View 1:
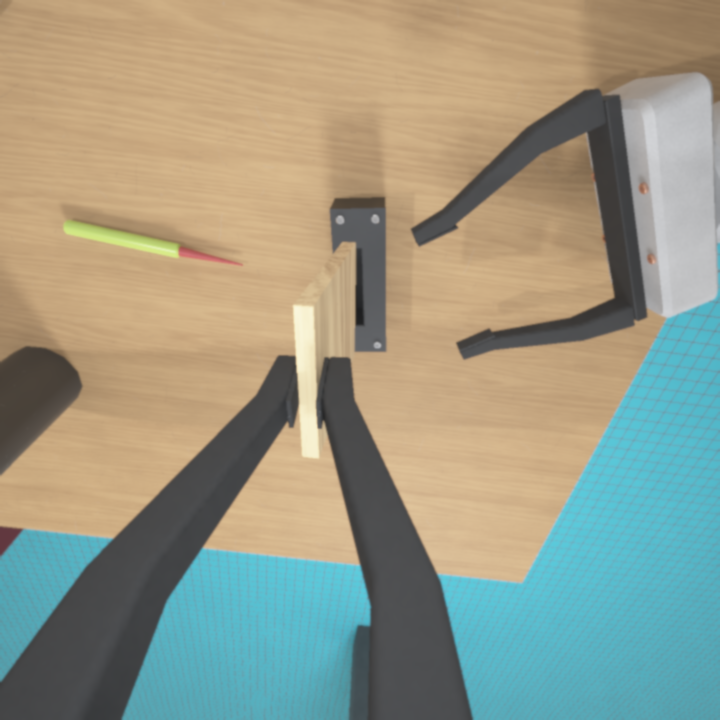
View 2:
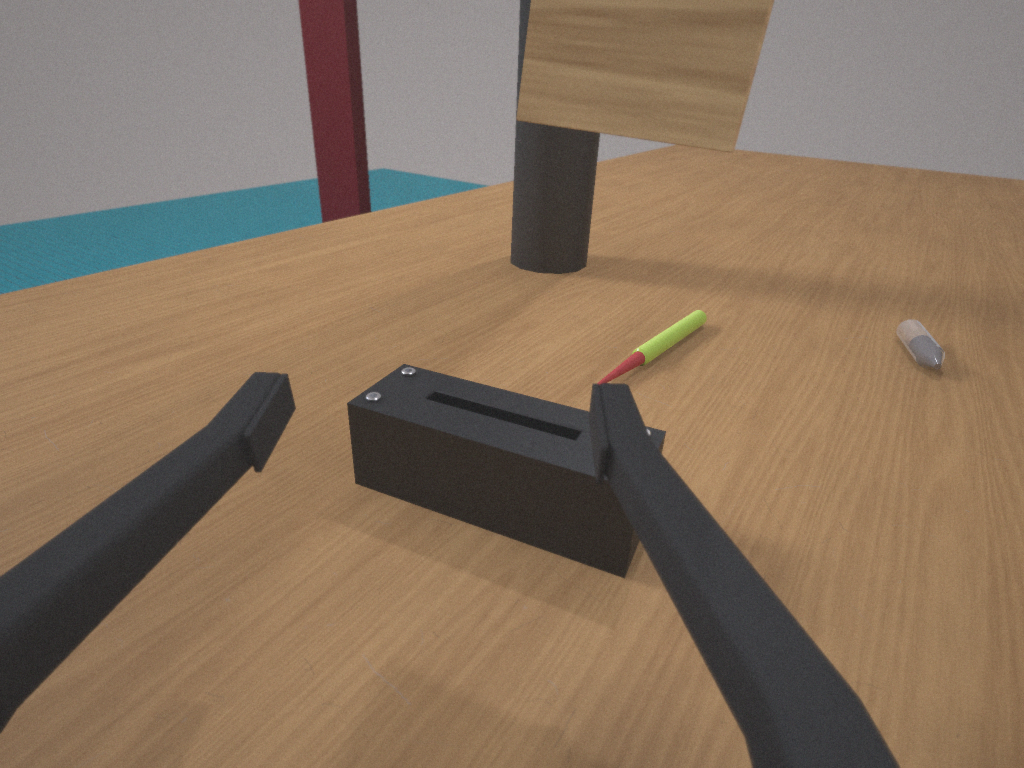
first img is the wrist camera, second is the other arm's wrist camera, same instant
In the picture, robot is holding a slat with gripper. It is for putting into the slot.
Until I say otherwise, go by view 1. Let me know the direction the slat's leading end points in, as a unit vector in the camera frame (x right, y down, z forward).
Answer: [0.13, -0.47, 0.87]
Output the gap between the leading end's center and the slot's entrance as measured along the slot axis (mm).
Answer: 77.3 mm
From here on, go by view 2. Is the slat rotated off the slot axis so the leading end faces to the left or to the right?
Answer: Left
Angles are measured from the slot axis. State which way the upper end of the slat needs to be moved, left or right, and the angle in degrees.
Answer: Left, 5 degrees
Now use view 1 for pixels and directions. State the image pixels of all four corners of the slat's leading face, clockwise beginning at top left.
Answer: x=342, y=241, x=355, y=242, x=354, y=354, x=342, y=353
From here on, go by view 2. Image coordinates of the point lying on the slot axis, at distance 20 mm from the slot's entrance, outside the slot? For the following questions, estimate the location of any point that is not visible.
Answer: x=503, y=351
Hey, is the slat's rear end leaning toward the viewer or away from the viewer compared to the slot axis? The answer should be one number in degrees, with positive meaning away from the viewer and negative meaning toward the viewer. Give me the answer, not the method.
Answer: 4
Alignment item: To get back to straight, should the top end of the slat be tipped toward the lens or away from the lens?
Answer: The top end should be tipped 4° toward the lens.
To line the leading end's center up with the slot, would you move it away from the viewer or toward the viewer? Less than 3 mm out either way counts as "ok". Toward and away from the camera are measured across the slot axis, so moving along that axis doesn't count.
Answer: Away
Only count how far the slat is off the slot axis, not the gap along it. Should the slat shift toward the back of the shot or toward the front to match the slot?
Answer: Toward the back
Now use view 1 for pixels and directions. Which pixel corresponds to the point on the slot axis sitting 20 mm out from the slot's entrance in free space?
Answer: x=356, y=303
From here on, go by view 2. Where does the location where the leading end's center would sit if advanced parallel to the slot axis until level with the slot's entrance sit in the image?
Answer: x=584, y=438
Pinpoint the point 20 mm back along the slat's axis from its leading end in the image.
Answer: x=639, y=28
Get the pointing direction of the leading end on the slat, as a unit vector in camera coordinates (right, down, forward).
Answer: [-0.13, 0.90, 0.41]
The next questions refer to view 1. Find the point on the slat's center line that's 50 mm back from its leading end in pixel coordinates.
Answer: x=320, y=360
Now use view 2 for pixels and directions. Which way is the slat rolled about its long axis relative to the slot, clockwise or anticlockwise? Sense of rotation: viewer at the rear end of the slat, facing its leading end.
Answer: Clockwise
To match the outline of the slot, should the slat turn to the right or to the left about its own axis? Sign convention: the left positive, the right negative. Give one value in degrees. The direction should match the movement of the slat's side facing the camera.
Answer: -3
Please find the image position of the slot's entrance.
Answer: x=501, y=413
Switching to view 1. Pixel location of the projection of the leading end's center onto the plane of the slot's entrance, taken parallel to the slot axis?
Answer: x=358, y=245
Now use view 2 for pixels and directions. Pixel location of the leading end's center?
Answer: x=619, y=135
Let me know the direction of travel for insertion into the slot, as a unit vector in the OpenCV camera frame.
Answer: [-0.04, 0.88, 0.47]
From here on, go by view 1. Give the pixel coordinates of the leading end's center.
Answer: x=348, y=301
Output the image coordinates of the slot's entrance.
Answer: x=358, y=289
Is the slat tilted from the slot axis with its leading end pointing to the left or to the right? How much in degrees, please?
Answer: Right, 6°
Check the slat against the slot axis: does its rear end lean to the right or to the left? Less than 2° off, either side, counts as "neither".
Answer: Left
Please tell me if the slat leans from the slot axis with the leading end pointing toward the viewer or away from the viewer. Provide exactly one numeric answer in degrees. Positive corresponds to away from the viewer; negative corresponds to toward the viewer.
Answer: 2
